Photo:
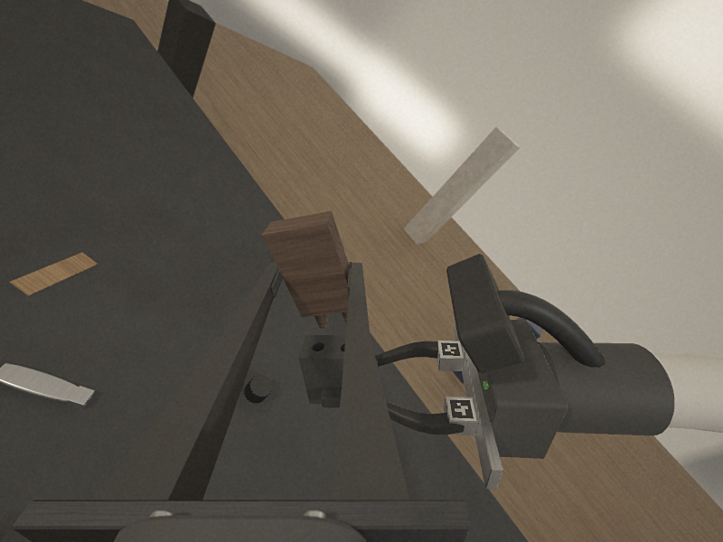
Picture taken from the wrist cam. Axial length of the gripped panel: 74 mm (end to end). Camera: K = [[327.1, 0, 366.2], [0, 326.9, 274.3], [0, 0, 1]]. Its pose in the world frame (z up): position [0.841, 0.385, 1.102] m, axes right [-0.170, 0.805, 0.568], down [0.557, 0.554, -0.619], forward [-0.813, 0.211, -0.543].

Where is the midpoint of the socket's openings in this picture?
(331,346)
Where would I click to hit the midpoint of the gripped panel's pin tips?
(337,323)
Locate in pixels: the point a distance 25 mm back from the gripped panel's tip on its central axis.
(325,294)
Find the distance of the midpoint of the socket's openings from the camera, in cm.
21.4 cm
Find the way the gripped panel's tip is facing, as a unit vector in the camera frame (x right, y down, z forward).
[0.23, 0.79, 0.57]
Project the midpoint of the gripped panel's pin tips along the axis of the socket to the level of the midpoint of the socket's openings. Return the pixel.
(339,335)
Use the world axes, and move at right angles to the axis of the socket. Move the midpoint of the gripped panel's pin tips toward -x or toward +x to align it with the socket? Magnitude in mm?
+x, 10.2 mm
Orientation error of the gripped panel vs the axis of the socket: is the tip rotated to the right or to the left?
right
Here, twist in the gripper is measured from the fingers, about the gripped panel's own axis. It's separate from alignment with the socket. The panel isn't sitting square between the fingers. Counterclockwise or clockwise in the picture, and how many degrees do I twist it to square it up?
Counterclockwise, 5°
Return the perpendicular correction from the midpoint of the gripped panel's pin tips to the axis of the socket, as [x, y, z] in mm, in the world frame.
[10.2, -1.7, -1.3]
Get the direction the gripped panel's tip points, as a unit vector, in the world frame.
[-0.06, 0.74, -0.67]
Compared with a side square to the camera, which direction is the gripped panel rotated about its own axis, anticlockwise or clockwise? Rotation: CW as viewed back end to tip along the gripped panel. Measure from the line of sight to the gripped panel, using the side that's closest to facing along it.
clockwise
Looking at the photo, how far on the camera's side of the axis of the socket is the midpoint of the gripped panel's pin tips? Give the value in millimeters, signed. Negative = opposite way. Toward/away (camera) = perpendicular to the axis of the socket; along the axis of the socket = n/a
-8.9
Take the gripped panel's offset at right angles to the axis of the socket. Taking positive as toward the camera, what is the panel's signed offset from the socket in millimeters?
-8.9 mm
